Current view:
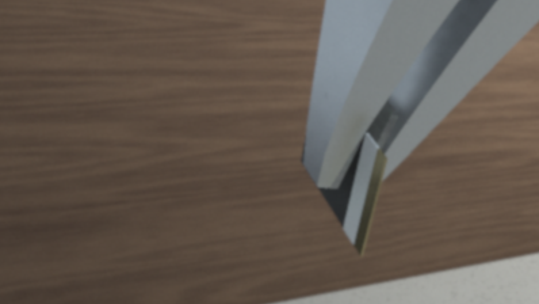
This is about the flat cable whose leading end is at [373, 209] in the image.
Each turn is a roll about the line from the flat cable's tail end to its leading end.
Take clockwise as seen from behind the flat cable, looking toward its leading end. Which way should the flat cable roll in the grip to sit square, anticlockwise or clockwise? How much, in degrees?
14° anticlockwise
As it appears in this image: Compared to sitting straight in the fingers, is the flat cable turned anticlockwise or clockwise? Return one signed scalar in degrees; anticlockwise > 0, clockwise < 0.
14
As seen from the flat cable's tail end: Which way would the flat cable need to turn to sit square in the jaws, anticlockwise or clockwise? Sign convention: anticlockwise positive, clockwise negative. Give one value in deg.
14
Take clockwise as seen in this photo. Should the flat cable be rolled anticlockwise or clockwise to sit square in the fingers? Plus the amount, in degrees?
14° clockwise
